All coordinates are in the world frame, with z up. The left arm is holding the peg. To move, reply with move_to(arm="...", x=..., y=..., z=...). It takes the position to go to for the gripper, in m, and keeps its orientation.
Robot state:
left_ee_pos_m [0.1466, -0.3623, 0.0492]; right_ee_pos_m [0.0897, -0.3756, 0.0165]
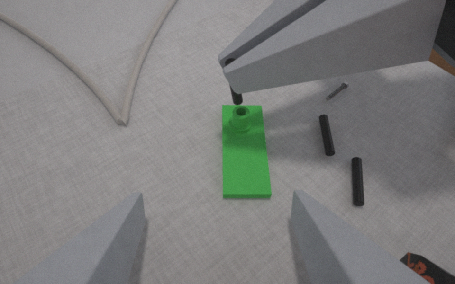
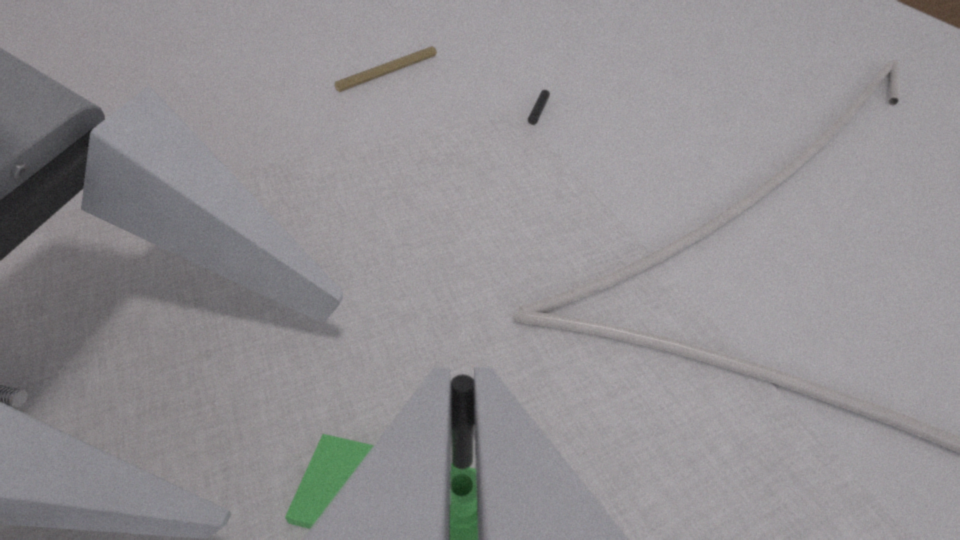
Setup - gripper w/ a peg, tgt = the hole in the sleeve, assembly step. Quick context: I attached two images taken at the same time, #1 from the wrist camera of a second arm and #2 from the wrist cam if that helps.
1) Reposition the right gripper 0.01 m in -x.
move_to(arm="right", x=0.0797, y=-0.3756, z=0.0165)
